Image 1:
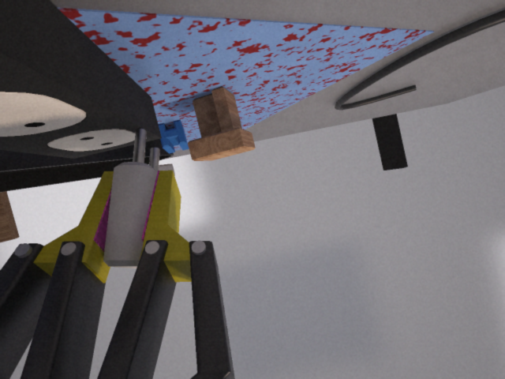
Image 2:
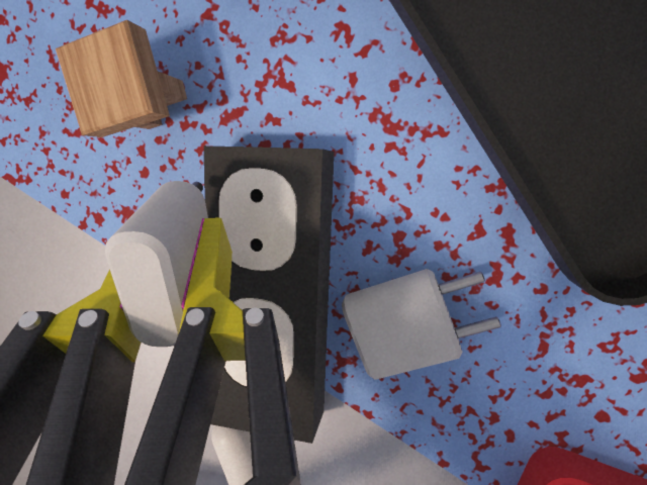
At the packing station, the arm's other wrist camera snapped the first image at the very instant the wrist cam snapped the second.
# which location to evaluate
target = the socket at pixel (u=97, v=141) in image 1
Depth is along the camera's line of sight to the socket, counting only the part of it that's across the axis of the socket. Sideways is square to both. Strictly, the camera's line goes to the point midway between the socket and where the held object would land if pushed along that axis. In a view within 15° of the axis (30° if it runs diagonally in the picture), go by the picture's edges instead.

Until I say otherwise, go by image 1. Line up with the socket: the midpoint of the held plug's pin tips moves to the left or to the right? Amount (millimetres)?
left, 21 mm
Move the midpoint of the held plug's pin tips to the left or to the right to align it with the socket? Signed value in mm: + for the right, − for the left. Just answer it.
-21
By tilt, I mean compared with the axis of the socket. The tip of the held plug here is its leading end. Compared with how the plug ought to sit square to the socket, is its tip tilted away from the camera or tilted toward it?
Away from the camera
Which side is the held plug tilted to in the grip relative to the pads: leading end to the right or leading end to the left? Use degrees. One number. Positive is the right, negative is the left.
0
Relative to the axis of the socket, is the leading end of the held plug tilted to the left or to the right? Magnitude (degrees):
right, 18°
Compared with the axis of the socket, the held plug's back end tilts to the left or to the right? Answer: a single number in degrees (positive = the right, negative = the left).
-18
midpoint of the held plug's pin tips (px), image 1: (148, 139)
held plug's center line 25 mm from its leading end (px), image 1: (144, 193)
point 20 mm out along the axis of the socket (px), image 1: (109, 186)
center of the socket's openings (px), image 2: (256, 220)
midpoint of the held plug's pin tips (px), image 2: (202, 209)
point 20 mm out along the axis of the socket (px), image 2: (233, 228)
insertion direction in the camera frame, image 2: [0.22, -0.18, 0.96]
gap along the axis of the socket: 4 mm
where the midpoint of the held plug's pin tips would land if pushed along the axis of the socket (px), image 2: (206, 209)
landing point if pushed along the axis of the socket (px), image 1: (146, 131)
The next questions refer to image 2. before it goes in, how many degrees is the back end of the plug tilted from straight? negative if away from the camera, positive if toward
+8°
